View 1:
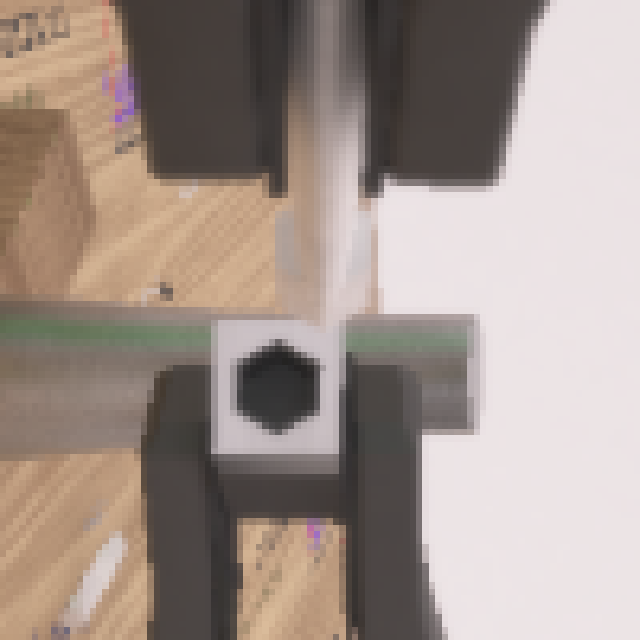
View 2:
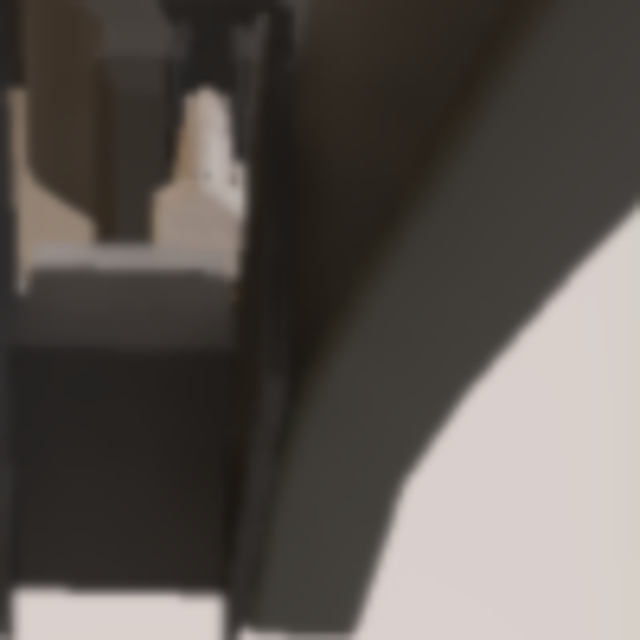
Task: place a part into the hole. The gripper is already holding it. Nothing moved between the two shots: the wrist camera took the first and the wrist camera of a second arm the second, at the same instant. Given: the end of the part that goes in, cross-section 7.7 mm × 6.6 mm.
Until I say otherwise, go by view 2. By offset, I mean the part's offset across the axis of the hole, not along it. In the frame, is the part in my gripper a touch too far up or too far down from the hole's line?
up
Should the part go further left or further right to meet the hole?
left
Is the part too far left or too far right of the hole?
right
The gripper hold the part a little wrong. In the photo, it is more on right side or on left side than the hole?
Right side
